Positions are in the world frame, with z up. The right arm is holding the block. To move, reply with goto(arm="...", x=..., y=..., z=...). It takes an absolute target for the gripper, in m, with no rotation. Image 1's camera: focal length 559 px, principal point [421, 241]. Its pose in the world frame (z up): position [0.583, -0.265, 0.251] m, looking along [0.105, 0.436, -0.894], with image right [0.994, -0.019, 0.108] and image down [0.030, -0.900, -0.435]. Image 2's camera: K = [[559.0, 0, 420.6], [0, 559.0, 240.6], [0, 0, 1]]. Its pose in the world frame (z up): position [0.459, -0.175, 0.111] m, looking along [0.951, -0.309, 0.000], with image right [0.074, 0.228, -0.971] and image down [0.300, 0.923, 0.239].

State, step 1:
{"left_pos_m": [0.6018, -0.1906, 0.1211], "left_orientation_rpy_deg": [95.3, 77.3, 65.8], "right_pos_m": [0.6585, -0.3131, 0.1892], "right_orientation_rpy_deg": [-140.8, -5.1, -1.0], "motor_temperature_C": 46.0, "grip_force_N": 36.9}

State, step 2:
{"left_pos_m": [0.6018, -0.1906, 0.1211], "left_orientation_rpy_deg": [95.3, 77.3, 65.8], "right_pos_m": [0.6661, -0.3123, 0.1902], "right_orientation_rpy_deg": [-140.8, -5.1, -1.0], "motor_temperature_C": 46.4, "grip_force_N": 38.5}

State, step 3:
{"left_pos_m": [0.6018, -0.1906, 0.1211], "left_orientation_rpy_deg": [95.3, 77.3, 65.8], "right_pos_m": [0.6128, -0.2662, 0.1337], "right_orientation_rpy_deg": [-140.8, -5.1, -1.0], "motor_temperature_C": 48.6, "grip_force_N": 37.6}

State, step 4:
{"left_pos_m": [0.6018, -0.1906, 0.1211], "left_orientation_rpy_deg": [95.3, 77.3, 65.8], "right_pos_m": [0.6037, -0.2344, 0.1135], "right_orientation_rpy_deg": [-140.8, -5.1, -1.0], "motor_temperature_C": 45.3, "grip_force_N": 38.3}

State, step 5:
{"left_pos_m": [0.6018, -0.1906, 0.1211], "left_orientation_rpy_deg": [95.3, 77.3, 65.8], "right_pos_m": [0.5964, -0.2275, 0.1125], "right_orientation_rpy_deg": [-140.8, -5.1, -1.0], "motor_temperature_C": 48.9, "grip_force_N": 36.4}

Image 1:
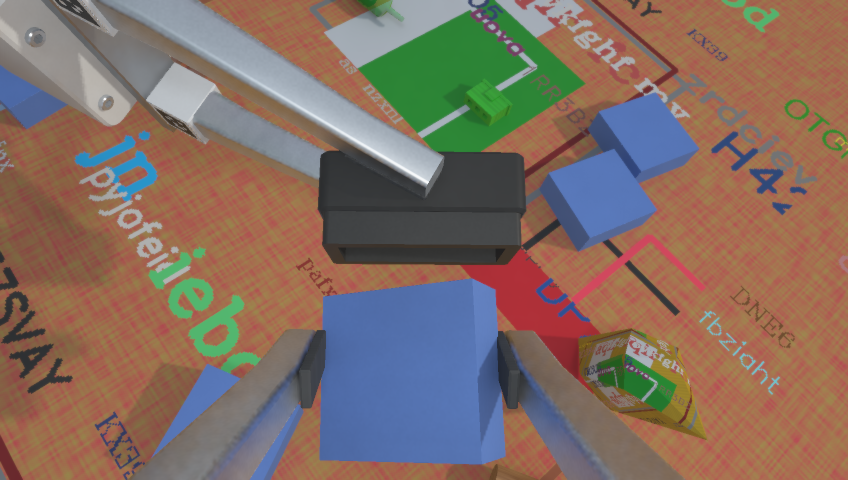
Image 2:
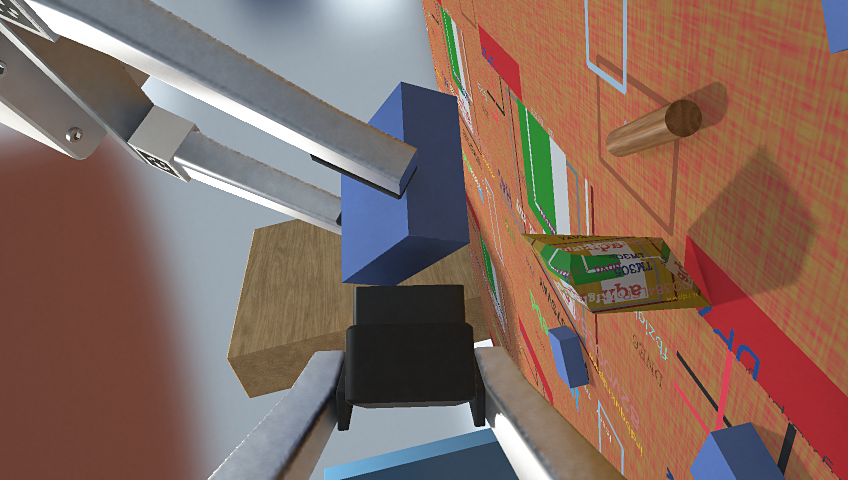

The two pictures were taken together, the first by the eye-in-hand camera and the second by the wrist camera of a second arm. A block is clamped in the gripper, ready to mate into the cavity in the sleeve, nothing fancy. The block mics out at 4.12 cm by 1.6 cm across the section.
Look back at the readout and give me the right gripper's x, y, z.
[0.5964, -0.2275, 0.1125]
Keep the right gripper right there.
goto(arm="right", x=0.5964, y=-0.2275, z=0.1125)
